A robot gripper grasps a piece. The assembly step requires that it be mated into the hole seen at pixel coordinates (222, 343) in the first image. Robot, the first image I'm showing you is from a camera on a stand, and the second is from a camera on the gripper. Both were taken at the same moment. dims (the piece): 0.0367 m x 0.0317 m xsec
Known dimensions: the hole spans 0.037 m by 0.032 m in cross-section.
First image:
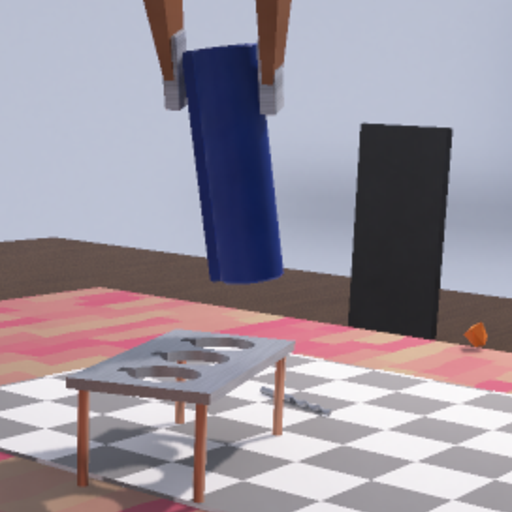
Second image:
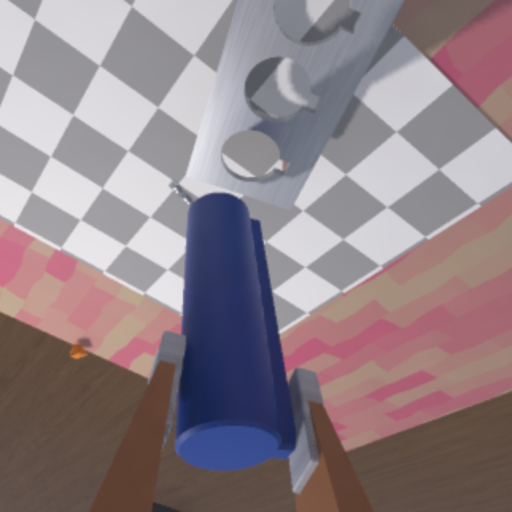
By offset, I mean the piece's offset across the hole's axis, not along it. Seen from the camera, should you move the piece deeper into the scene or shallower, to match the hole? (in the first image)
Shallower
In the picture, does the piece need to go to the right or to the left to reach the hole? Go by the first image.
It needs to go to the left.
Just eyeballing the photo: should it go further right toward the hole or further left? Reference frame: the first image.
It should go further left.
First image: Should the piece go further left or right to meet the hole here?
left
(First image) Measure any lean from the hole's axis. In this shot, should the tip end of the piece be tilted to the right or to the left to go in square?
It should be tilted to the left.
